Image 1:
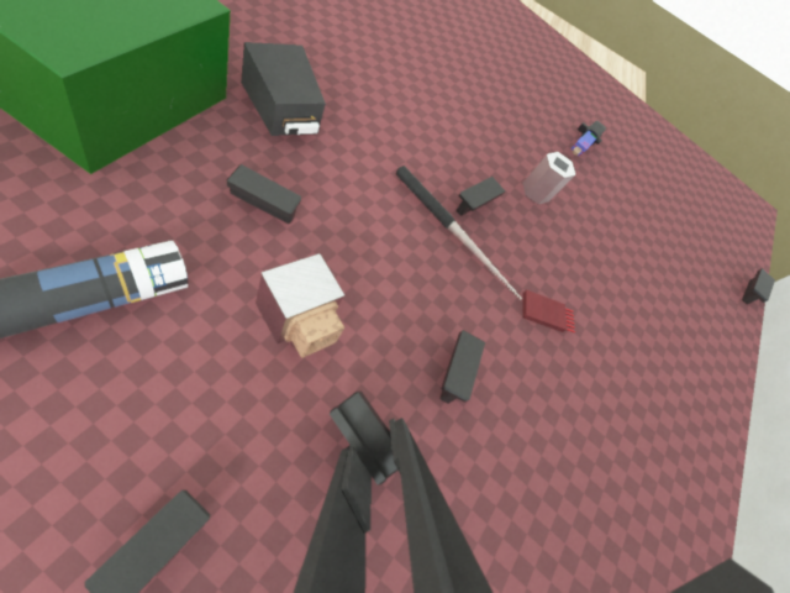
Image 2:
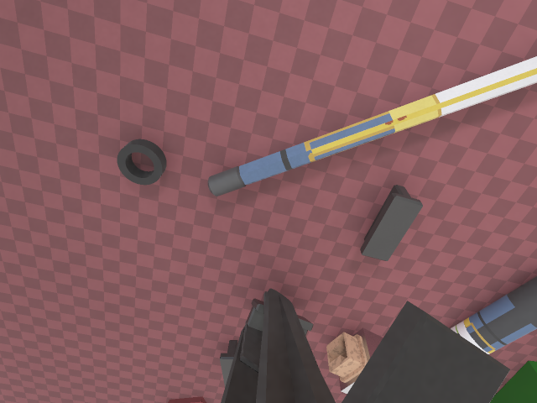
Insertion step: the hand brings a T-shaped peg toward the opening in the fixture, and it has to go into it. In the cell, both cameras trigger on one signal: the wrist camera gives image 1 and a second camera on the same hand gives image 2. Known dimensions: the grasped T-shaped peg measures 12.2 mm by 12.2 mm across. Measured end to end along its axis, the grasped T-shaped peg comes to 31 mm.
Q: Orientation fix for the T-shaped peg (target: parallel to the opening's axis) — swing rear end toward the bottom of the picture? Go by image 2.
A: no
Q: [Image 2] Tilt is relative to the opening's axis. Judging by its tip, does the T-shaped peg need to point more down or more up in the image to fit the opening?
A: down
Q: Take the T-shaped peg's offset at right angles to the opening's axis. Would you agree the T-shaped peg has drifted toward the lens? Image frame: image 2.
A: Yes
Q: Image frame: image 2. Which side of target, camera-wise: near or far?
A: Near.
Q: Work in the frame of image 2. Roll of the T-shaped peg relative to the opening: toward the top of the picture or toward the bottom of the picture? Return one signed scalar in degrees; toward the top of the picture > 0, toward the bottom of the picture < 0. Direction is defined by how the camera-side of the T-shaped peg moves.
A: 40
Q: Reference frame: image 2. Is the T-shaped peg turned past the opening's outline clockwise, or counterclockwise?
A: counterclockwise
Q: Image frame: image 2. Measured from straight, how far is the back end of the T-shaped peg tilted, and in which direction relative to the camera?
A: 4°, away from the camera
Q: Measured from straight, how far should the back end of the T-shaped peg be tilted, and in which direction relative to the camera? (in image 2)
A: 4°, toward the camera
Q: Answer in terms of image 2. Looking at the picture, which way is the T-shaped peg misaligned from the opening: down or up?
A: Up
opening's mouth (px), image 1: [322, 342]
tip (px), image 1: [345, 399]
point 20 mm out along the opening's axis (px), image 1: [348, 387]
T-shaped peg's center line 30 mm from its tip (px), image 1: [393, 468]
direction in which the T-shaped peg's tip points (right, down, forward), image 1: [-0.59, -0.78, 0.19]
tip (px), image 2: [305, 332]
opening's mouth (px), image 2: [337, 351]
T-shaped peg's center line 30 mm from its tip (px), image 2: [253, 313]
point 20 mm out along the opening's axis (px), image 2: [307, 337]
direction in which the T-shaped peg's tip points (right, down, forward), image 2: [0.88, 0.41, 0.24]
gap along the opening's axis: 23.6 mm
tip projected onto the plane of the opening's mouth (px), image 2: [341, 349]
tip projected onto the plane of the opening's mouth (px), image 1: [315, 345]
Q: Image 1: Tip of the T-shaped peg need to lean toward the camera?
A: No
